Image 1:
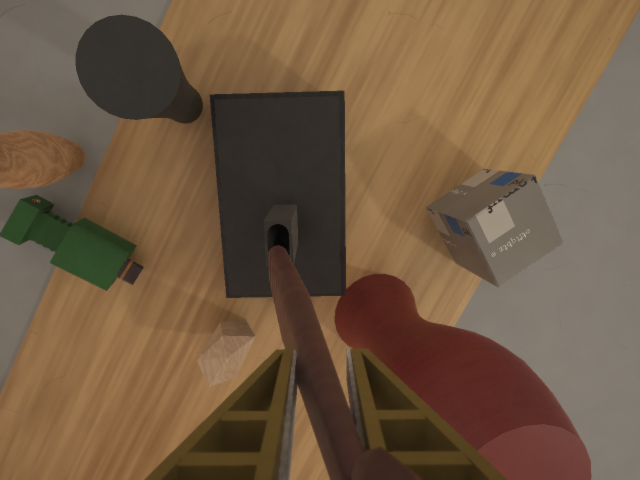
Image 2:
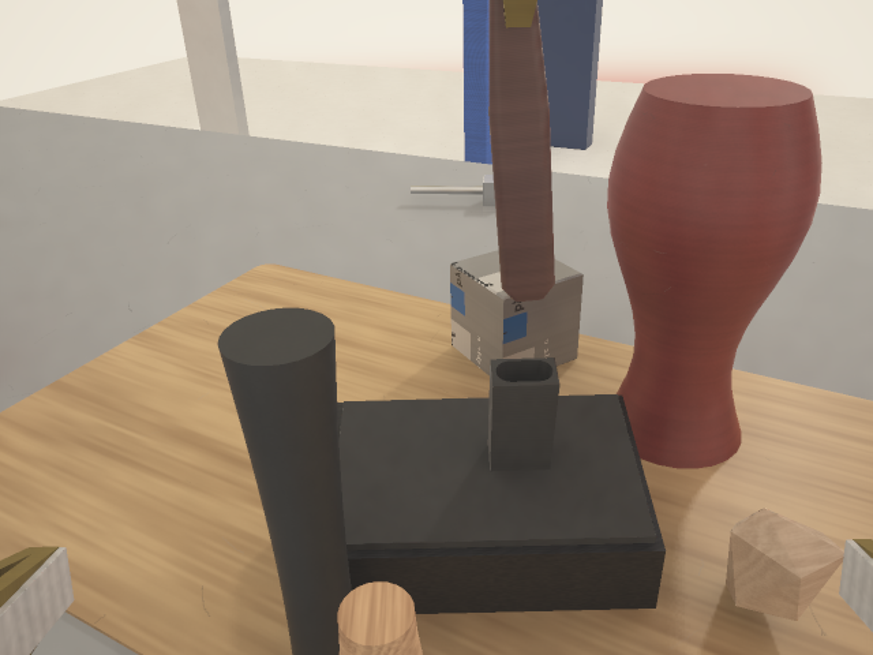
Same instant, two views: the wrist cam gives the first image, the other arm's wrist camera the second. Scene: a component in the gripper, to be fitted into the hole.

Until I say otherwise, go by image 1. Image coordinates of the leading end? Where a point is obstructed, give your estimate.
[277, 264]

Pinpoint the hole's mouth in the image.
[278, 244]

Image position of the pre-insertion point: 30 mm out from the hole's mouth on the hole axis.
[269, 267]

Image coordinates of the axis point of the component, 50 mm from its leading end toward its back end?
[294, 315]

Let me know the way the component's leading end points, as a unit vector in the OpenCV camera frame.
[-0.17, -0.15, 0.98]

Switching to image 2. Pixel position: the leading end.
[528, 297]

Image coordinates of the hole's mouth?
[524, 370]

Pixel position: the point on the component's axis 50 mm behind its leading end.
[519, 115]

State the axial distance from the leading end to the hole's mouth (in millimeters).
26 mm

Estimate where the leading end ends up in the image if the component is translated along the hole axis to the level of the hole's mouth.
[524, 365]

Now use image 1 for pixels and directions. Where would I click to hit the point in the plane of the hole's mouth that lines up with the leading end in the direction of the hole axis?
[283, 244]

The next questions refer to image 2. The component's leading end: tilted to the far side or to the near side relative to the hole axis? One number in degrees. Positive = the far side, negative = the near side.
-10

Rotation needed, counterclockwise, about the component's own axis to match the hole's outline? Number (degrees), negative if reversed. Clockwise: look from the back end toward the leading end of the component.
0

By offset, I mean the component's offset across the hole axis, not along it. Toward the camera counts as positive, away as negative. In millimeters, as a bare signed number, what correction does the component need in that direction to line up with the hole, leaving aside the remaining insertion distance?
2

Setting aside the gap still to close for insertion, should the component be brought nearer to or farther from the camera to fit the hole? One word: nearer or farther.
nearer

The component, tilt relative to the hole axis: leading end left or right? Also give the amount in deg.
right, 6 degrees

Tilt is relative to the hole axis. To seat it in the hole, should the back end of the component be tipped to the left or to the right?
right

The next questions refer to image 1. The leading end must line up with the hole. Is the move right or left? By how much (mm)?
left, 2 mm
